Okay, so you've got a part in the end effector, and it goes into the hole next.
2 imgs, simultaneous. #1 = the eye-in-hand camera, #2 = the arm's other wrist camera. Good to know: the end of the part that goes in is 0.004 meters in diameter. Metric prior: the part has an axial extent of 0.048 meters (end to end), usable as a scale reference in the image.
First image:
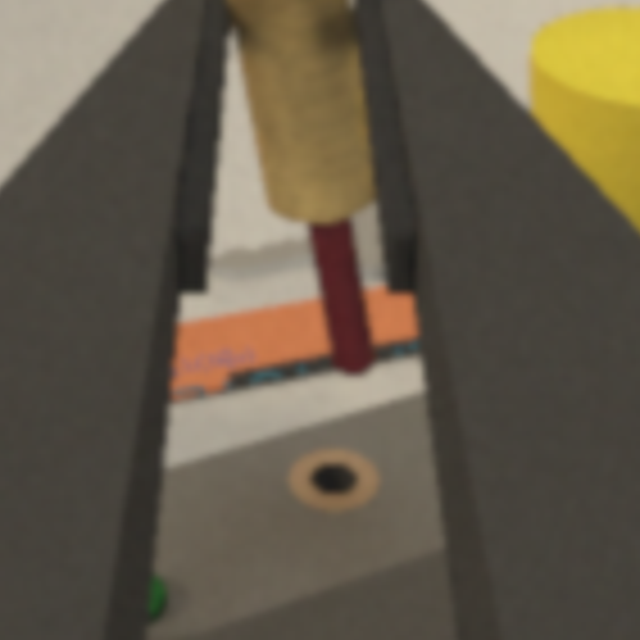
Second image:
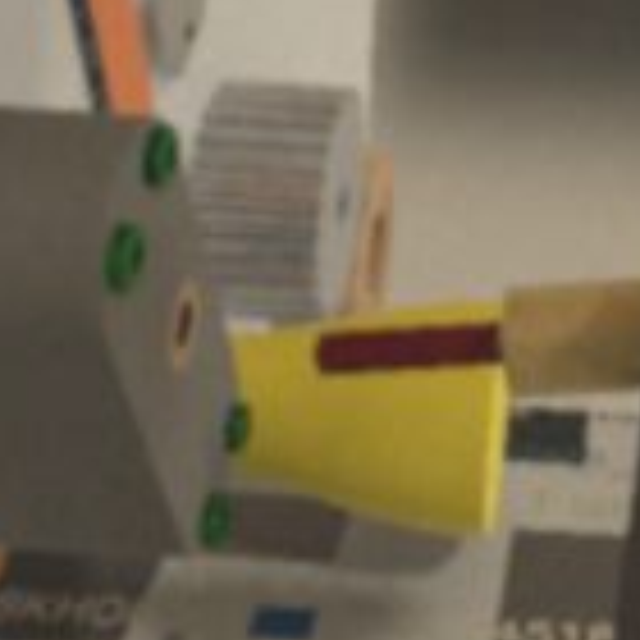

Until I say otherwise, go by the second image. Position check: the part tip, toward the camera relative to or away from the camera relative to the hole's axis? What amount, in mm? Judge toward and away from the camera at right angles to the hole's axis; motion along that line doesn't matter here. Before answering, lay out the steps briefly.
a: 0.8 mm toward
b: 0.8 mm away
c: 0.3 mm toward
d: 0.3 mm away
The second image: tip at [318, 354], hole at [184, 324]
The first image: tip at [355, 367], hole at [333, 479]
Let g be the gap along the axis, d the offset away from the second image's camera, and s the offset downward in the second image
s ≈ 1.9 mm
In the second image it looks 12.2 mm out along the axis: 0.96 g + 0.26 d = 12.2
In the first image it looks 2.0 mm across the axis (right is positive): 0.57 d + 0.82 s = 2.0
Solving: g = 12.5 mm, d = 0.8 mm
So: b
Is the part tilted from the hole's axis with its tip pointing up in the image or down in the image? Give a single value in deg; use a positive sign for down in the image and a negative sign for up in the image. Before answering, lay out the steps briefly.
Tip at [318, 354]
20 mm back along its center line: [531, 340]
If it were straight, that would be at [533, 367]
The difference has a component of 26.5 px up in the image
At about 11.24 px/mm, that's 26.5 / 11.24 = 2.4 mm
Its tail end leans asin(2.4 / 20) = 7° that way, so its tip points down in the image
So: 7
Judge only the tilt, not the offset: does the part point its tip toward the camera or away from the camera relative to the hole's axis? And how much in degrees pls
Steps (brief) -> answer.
If it were straight, the part would be seen about 79° from end-on
It's seen about 74° from end-on
Its tail end leans 79 - 74 = 5° toward the camera, so its tip points away from the camera
So: 5 deg away
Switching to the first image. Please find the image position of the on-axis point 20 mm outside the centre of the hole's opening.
[332, 291]
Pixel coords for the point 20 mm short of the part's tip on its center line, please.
[320, 171]
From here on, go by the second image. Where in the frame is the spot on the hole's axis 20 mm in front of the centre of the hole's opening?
[400, 338]
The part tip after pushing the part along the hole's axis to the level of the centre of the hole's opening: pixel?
[183, 345]
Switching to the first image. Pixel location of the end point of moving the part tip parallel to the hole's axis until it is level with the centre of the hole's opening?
[355, 482]
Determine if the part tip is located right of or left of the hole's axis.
right
